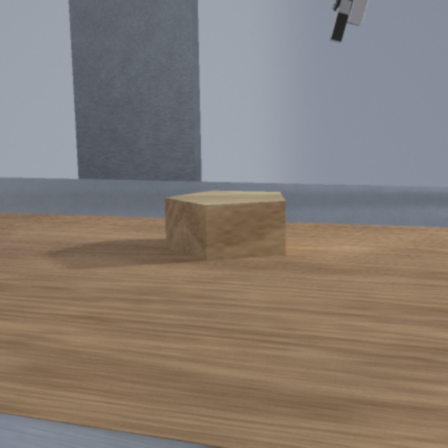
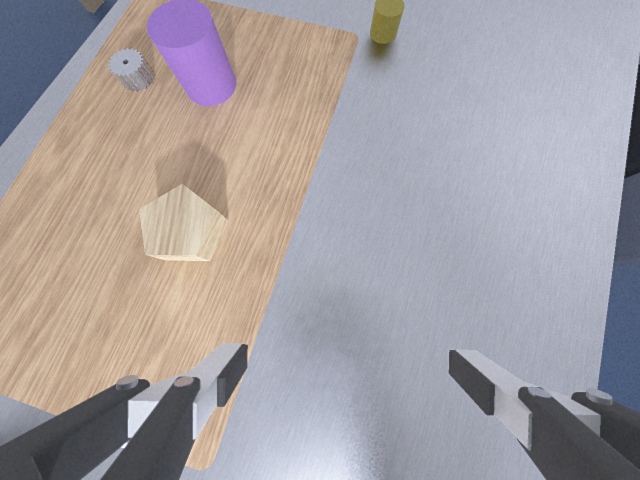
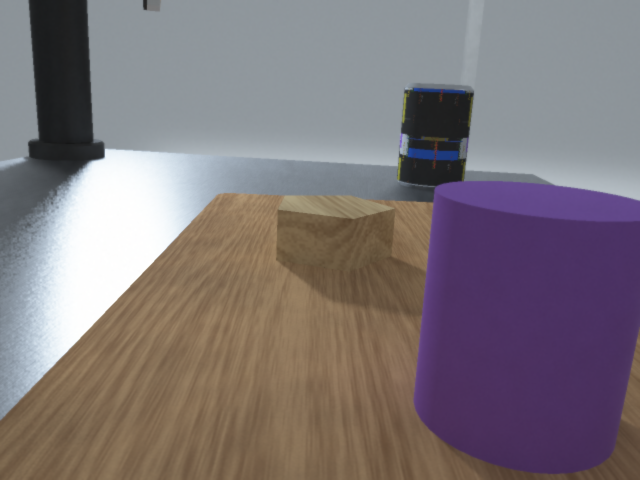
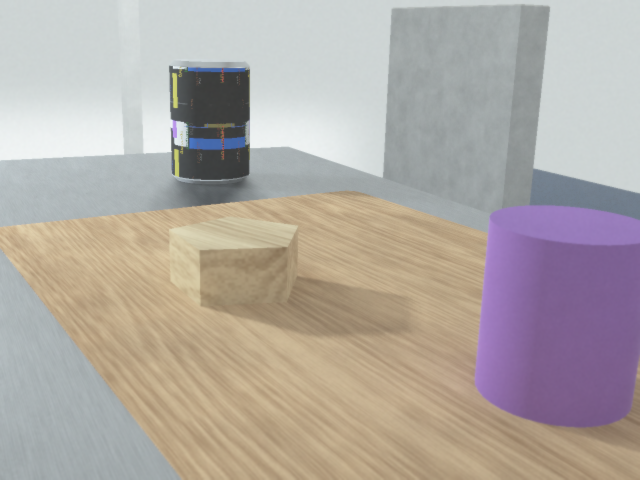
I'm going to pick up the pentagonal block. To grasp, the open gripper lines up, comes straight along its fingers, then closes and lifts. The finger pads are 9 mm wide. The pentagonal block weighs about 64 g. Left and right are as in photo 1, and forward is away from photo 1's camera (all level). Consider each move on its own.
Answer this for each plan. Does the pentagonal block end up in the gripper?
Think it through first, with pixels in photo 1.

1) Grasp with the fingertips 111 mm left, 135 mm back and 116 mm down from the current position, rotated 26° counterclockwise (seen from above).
Open fingertips: (180, 193) and (227, 206)
Their height above the table: 28 mm
Way in: a finger hits the pentagonal block at (238, 202).
Answer: No

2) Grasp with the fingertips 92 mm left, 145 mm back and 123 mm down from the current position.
Open fingertips: (231, 223) and (234, 204)
Their height above the table: 21 mm
Way in: clear.
The fingers overlap it by 11 mm from their tips.
Width at the pads: 65 mm
Once gripped, the pads press on it about 20° from head-on.
Weight: about 64 g
Center of mass: (229, 222)
The pads can hold that.
Answer: Yes

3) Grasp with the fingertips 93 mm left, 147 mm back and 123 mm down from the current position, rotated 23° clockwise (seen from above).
Open fingertips: (203, 223) and (256, 205)
Their height above the table: 21 mm
Way in: clear.
The fingers overlap it by 11 mm from their tips.
Width at the pads: 69 mm
Once gripped, the pads press on it head-on.
Weight: about 64 g
Center of mass: (229, 222)
The pads can hold that.
Answer: Yes

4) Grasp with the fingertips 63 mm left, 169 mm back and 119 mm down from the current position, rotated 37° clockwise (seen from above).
Open fingertips: (243, 220) and (322, 203)
Their height above the table: 25 mm
Way in: clear.
The fingers overlap it by 5 mm from their tips.
They only catch its edge, so the first finger pushes it aside.
Answer: No

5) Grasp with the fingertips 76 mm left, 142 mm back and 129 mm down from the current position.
Open fingertips: (262, 232) and (258, 212)
Their height above the table: 15 mm
Way in: clear.
The fingers overlap it by 17 mm from their tips.
Width at the pads: 55 mm
Once gripped, the pads press on it about 20° from head-on.
Weight: about 64 g
Center of mass: (229, 222)
The pads can hold that.
Answer: Yes
